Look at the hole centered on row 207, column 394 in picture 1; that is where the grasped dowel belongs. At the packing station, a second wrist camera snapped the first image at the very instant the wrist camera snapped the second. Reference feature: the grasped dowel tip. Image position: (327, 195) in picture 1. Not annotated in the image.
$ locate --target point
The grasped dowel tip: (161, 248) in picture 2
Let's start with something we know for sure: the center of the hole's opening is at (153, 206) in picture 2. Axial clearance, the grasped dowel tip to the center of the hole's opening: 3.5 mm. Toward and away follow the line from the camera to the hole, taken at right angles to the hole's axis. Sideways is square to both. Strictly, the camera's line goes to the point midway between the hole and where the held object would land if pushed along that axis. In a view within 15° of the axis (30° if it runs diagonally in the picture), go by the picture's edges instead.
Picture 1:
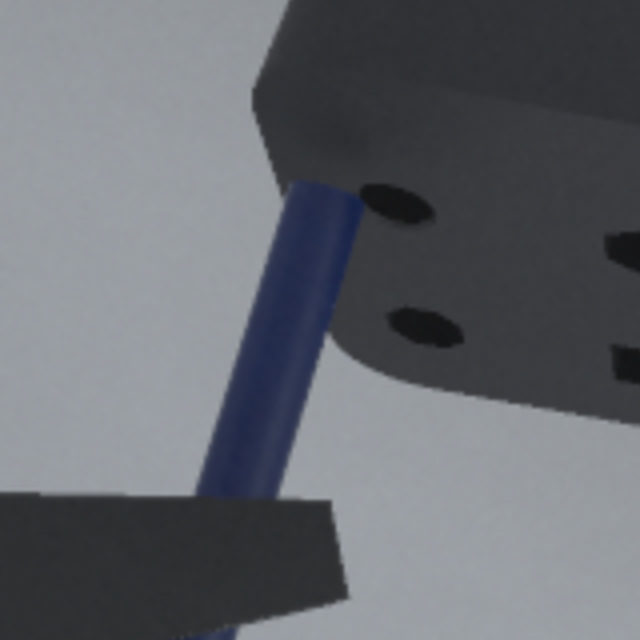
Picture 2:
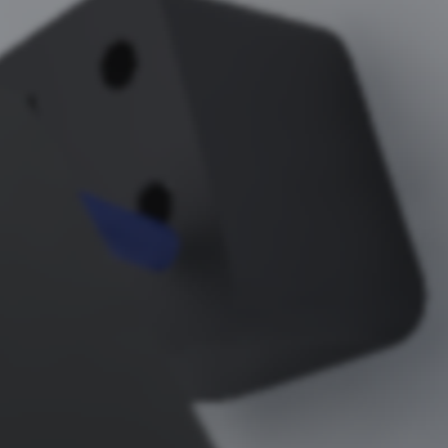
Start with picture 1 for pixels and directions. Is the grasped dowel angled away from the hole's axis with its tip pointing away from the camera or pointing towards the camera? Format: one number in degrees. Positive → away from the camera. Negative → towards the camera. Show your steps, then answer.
If it were straight, the grasped dowel would be seen about 61° from end-on
It's seen about 74° from end-on
Its back end leans 74 - 61 = 13° away from the camera, so its tip points towards the camera
Answer: -13

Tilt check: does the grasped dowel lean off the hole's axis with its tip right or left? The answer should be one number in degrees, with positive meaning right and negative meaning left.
-3

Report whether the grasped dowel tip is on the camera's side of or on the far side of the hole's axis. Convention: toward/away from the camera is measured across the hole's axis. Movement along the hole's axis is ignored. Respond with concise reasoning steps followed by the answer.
Picture 1: tip at (327, 195), hole at (394, 207)
Picture 2: tip at (161, 248), hole at (153, 206)
Let g be the gap along the axis, d the offset away from picture 1's camera, and s the offset to the right in picture 1
s ≈ -4.3 mm
In picture 1 it looks 0.7 mm out along the axis: 0.87 g + 0.48 d + 0.01 s = 0.7
In picture 2 it looks 4.3 mm across the axis (down is positive): -0.99 d + 0.13 s = 4.3
Solving: g = 3.6 mm, d = -4.9 mm
Answer: camera's side
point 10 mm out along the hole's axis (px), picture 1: (350, 331)
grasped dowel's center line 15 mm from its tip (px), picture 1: (261, 413)
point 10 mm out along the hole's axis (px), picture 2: (87, 199)
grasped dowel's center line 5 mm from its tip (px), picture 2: (126, 235)
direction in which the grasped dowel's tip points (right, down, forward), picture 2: [0.79, 0.34, 0.52]
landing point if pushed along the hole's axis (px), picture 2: (183, 250)
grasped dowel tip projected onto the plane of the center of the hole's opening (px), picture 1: (343, 152)

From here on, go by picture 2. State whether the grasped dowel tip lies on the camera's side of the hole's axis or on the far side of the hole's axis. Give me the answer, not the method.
camera's side

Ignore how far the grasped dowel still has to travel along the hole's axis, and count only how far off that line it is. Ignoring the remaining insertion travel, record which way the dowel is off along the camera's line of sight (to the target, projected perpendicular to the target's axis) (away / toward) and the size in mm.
Toward, 4.8 mm
